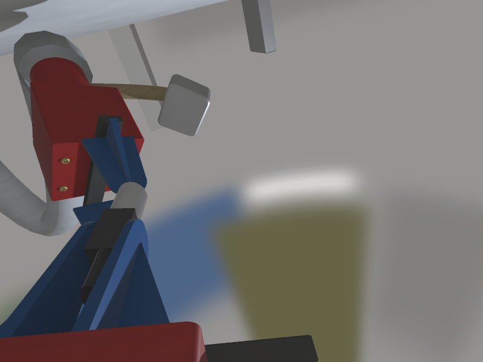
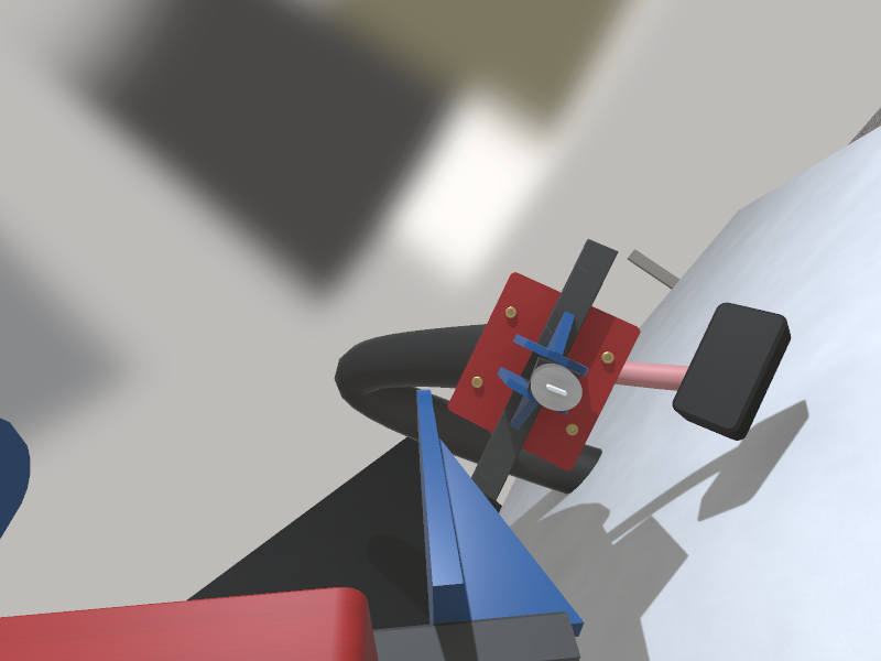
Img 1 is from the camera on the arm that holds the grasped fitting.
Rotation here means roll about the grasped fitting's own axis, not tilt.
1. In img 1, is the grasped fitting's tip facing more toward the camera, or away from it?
away
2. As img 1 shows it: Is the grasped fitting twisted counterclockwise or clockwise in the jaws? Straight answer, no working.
clockwise
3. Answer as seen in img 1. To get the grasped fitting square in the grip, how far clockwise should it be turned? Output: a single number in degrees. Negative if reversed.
-4.9
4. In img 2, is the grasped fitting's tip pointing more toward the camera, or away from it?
toward
